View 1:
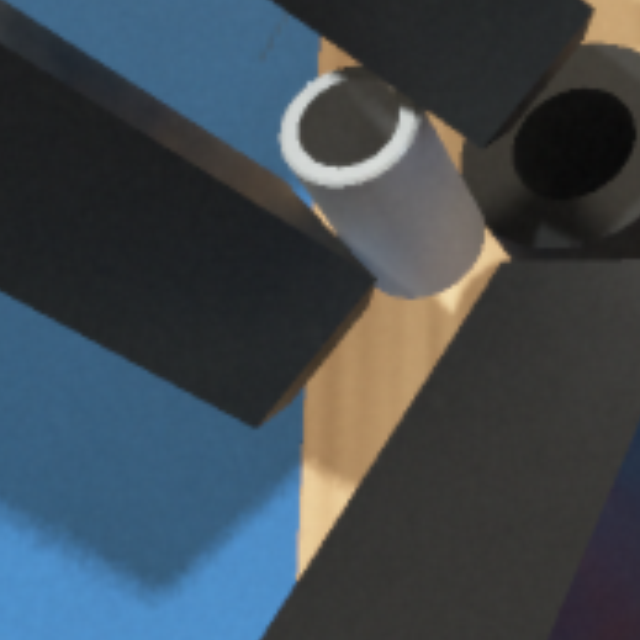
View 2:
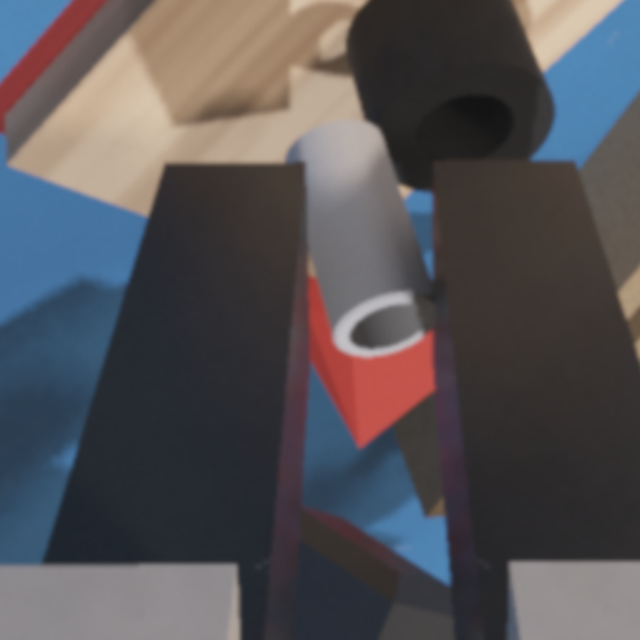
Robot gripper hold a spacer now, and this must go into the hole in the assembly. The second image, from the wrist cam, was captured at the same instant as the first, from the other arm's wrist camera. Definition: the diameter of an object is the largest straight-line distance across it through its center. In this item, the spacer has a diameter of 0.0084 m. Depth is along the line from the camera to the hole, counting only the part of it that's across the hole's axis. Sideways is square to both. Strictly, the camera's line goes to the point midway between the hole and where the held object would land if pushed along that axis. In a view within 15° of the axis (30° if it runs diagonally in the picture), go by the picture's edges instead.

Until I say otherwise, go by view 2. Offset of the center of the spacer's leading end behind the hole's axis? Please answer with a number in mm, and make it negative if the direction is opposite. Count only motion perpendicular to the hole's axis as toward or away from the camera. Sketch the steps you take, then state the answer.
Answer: View 2: leading end at x=333, y=152, hole at x=464, y=130
View 1: leading end at x=422, y=241, hole at x=573, y=142
Let g be the gap along the axis, d the offset away from view 2's camera, and s the offset to the right in view 2
s ≈ -11.1 mm
In view 2 it looks -1.8 mm out along the axis: 0.77 g + 0.64 d + 0.04 s = -1.8
In view 1 it looks -0.1 mm out along the axis: 0.57 g - 0.73 d + 0.37 s = -0.1
Solving: g = 1.7 mm, d = -4.2 mm
So: -4.2

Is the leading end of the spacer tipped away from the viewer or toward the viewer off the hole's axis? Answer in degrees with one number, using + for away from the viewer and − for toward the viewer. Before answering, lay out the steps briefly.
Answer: If it were straight, the spacer would be seen about 49° from end-on
It's seen about 55° from end-on
Its tail end leans 55 - 49 = 6° away from the viewer, so its leading end points toward the viewer
So: -6

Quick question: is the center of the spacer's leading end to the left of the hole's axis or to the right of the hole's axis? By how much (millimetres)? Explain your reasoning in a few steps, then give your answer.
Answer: Leading end at x=333, y=152, hole at x=464, y=130
Gap along the axis ≈ 1.8 mm
Pushed straight in, it lands at x=329, y=136
Its miss has a component of 131.0 px to the left
Scale that way ≈ 11.81 px/mm
Offset = 131.0 / 11.81 = 11.1 mm
So: left, 11.1 mm

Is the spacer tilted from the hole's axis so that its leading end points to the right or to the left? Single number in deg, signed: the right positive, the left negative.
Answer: -3
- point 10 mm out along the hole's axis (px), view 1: x=526, y=70
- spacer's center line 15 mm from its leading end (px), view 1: x=356, y=135
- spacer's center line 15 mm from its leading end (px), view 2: x=382, y=308
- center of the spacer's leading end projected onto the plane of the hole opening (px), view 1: x=431, y=252
